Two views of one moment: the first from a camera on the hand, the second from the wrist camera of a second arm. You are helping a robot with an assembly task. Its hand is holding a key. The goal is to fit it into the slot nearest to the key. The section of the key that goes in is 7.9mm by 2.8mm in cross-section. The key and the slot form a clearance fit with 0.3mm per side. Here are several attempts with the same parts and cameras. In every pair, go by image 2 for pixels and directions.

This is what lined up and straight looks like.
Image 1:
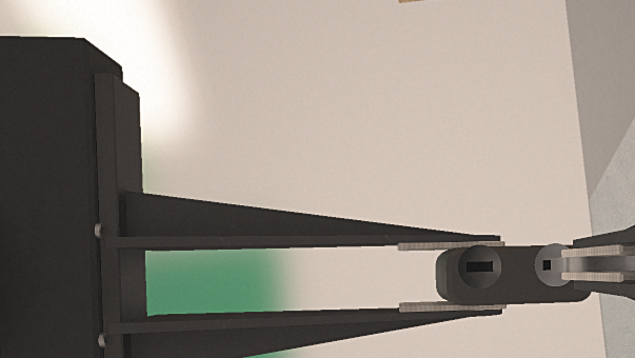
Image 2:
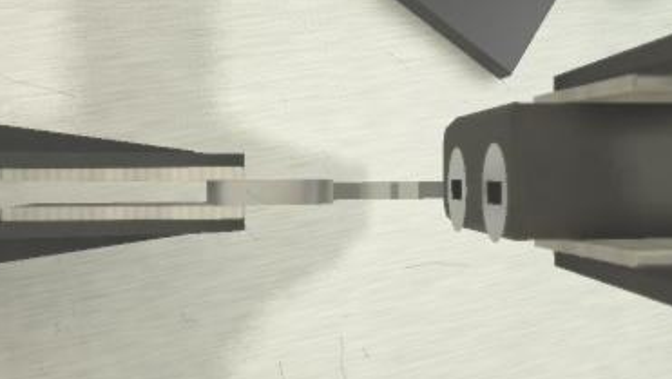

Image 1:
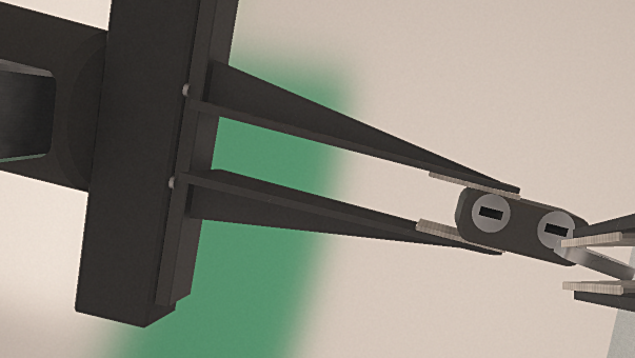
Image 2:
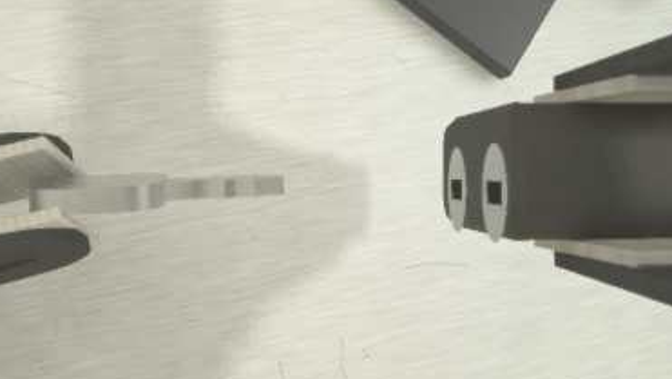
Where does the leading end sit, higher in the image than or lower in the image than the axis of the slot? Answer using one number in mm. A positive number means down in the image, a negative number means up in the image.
-1.1
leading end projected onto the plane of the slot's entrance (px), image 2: (459, 183)
